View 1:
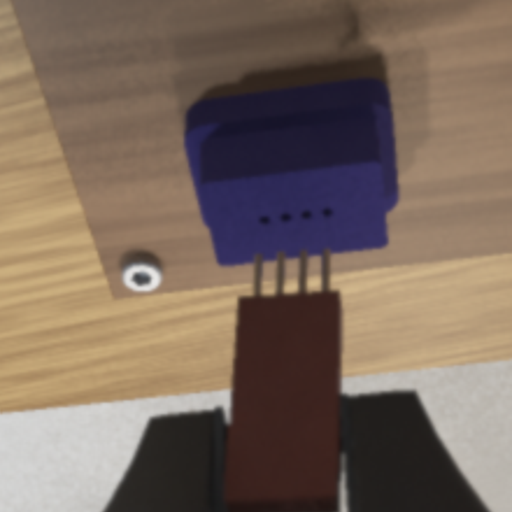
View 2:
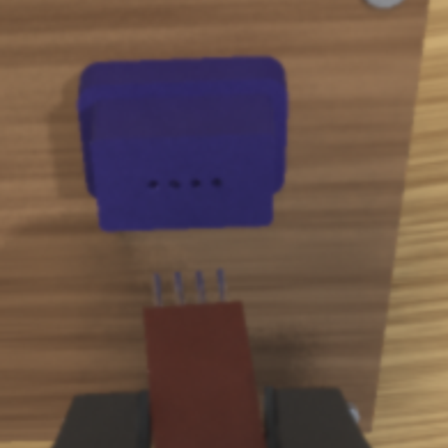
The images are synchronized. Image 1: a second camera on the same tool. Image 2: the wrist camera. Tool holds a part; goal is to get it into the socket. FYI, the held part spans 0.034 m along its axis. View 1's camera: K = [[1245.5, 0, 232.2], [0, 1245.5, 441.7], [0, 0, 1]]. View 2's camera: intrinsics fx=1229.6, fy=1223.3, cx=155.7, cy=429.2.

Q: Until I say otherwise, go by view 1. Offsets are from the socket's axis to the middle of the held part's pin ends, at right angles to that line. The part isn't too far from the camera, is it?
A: No, it isn't.
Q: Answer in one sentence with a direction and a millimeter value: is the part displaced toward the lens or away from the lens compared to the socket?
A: It is displaced 4.6 mm toward the lens.
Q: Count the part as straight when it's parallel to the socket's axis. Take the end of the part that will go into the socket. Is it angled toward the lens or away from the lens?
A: Toward the lens
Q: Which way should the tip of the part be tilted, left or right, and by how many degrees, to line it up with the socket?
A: Left, 3 degrees
